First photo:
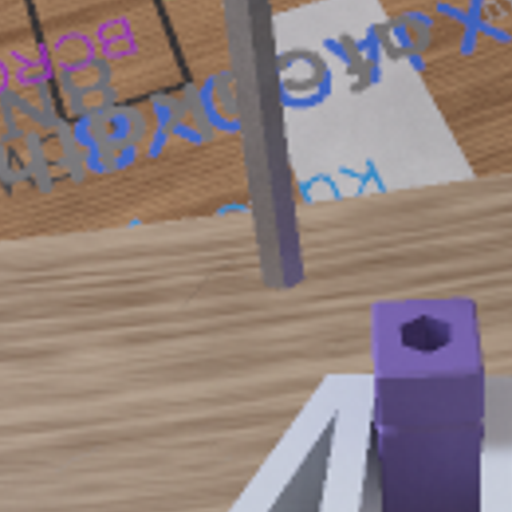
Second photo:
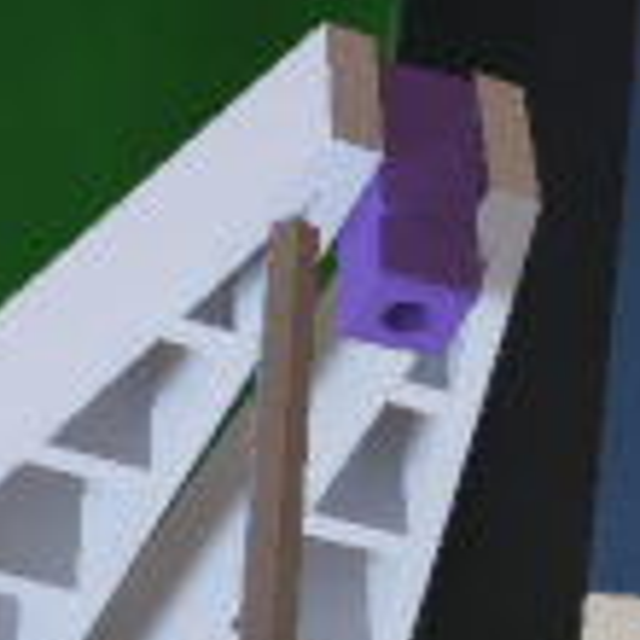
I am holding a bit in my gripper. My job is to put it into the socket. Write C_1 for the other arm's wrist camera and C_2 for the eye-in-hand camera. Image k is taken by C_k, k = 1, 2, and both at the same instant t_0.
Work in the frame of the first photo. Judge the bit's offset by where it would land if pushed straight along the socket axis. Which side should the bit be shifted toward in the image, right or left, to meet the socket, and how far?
Right, 12 mm
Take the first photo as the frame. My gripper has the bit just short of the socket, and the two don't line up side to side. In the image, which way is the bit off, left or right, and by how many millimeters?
Left, 12 mm
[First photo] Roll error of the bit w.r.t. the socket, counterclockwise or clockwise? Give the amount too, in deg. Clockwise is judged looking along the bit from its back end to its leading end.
Hard to tell from this view: somewhere between 2° counterclockwise and 29° counterclockwise. A closer look or another angle would help.
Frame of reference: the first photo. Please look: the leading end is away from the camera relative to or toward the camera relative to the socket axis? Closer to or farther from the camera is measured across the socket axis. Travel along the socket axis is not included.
Away
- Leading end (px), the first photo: [283, 277]
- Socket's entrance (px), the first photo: [425, 334]
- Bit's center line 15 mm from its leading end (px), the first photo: [264, 142]
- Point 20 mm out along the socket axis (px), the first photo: [421, 145]
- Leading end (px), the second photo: [293, 230]
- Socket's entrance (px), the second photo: [408, 318]
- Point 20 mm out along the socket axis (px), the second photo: [412, 532]
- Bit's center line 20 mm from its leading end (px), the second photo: [279, 451]
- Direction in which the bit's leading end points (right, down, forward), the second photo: [0.04, -0.72, 0.69]
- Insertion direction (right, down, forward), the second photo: [0.00, -0.72, 0.69]
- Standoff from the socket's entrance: 0 mm
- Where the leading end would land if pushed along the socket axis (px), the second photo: [293, 228]
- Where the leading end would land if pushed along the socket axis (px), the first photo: [283, 278]
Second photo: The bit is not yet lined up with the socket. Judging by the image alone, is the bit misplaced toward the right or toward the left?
Toward the left
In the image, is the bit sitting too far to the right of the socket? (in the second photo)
No
